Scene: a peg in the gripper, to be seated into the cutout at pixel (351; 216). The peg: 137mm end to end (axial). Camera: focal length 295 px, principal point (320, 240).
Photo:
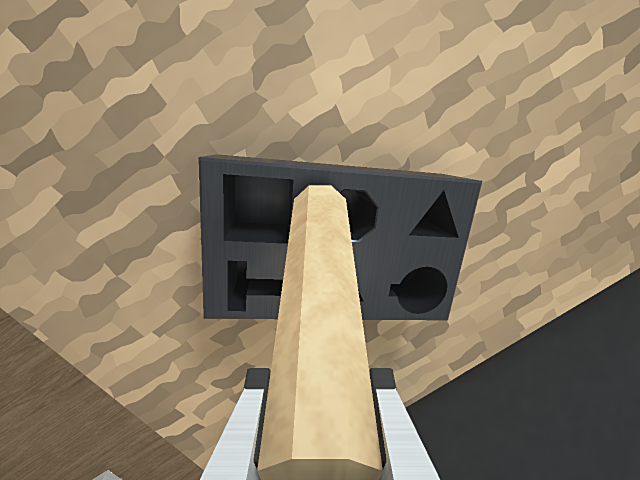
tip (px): (319, 208)
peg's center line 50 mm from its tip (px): (319, 261)
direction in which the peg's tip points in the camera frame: [0.00, -0.62, 0.79]
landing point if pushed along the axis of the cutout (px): (317, 205)
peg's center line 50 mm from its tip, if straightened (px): (333, 229)

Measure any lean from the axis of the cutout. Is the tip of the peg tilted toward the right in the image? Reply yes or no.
yes

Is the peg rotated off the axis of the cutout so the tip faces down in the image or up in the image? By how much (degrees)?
up, 20°

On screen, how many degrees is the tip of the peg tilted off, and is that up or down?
20°, up

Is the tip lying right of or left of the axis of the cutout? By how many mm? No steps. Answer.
left, 23.4 mm

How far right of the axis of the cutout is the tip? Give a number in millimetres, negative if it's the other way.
-23.4

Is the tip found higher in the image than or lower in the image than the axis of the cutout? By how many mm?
higher, 8.4 mm
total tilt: 21°
